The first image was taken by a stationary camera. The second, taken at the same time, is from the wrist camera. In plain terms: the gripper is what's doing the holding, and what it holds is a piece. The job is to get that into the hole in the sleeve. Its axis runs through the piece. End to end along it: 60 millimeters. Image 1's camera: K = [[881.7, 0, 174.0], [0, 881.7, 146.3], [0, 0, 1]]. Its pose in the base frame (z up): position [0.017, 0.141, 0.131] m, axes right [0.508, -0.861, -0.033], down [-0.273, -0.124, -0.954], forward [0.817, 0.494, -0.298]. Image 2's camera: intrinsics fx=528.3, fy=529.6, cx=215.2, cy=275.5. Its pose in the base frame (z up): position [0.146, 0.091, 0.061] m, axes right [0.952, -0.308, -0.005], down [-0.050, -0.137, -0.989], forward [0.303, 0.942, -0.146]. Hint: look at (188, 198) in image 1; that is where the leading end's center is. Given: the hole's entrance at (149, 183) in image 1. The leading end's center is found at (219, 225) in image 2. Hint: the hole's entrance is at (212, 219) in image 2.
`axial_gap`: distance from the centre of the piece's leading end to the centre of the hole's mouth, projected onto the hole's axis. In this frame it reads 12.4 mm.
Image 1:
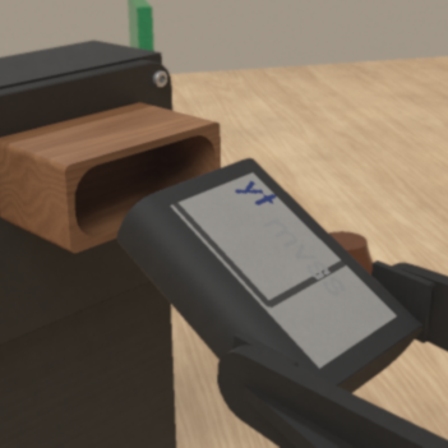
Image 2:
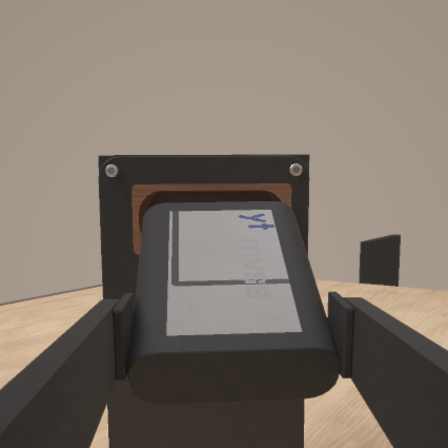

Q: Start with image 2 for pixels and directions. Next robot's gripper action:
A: Tilt the piece's back end 2° to the left and 31° toward the top of the picture, pivoting on its leading end. Move the piece 2.1 mm to the left and 1.5 mm toward the top of the picture. Then slide it straight in.
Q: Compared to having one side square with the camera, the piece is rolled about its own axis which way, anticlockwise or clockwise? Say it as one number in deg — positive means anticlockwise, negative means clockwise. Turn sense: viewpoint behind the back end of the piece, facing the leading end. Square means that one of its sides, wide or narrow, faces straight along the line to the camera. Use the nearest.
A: -6
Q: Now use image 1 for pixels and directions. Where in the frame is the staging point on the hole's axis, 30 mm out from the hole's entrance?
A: (233, 213)
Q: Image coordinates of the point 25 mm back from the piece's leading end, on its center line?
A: (254, 269)
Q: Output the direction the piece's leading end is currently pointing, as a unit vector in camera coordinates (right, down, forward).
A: [-0.62, -0.65, 0.44]
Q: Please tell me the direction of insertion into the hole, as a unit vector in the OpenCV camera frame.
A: [-0.67, -0.20, 0.71]
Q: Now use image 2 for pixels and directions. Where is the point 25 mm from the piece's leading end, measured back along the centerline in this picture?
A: (224, 277)
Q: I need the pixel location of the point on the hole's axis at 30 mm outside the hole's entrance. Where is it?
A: (212, 223)
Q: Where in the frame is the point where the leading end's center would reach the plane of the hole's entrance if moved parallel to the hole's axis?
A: (218, 223)
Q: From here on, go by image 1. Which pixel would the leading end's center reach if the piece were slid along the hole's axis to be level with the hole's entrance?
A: (156, 187)
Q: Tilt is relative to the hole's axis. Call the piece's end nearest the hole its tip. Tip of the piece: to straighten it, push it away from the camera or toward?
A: Away
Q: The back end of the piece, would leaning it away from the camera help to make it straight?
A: No
